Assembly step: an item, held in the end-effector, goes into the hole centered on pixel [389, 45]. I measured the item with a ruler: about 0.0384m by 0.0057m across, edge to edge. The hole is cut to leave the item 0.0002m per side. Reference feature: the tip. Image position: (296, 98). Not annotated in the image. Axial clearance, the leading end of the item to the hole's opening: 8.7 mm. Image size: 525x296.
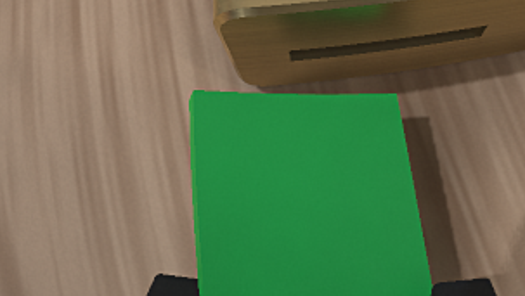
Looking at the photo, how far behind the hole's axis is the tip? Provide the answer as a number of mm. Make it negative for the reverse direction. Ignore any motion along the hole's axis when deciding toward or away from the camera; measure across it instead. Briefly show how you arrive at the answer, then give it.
Tip at (296, 98), hole at (389, 45)
Gap along the axis ≈ 8.7 mm
Pushed straight in, it lands at (291, 54)
Its miss has a component of 3.7 px toward the viewer
Scale that way ≈ 1.77 px/mm
Offset = 3.7 / 1.77 = 2.1 mm
=> -2.1

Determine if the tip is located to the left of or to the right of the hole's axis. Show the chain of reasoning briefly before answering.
Tip at (296, 98), hole at (389, 45)
Gap along the axis ≈ 8.7 mm
Pushed straight in, it lands at (291, 54)
Its miss has a component of 98.7 px to the left
Scale that way ≈ 5.26 px/mm
Offset = 98.7 / 5.26 = 18.8 mm
=> Left

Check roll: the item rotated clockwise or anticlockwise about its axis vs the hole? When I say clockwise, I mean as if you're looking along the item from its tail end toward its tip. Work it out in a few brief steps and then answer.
Across its tip, its midline runs from (191, 94) to (390, 97)
Matched to the hole, that would run from (193, 105) to (400, 86)
So it's rolled about 20° clockwise
=> Clockwise

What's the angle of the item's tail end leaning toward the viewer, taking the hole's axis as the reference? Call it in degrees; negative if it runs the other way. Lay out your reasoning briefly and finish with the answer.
If it were straight, the item would be seen about 75° from end-on
It's seen about 73° from end-on
Its tail end leans 75 - 73 = 2° toward the viewer, so its tip points away from the viewer
=> 2
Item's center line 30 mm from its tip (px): (315, 260)
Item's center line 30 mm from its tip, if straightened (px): (315, 260)
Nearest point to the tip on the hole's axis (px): (397, 87)
